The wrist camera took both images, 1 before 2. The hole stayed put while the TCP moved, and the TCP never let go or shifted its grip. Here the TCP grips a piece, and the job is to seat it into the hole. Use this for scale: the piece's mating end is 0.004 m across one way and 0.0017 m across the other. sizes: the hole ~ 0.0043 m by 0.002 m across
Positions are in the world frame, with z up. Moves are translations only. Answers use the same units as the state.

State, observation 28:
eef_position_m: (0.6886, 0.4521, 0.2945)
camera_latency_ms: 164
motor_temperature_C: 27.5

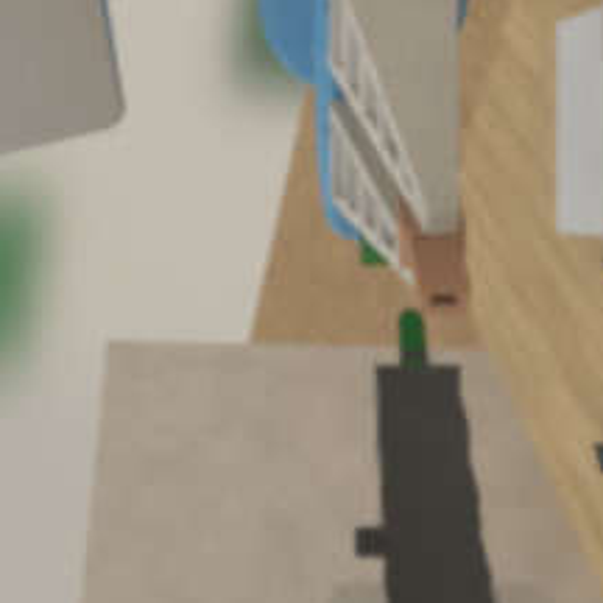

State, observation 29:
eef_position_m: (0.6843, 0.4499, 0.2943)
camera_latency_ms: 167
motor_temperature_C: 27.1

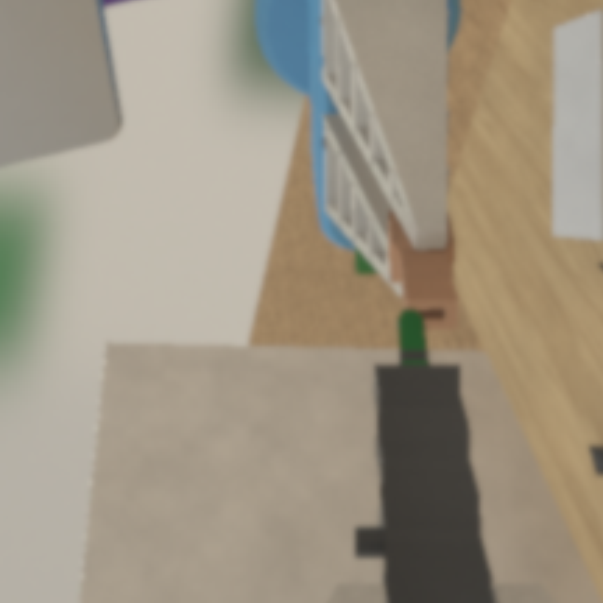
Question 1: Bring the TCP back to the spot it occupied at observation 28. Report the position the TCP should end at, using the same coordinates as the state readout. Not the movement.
(0.6886, 0.4521, 0.2945)
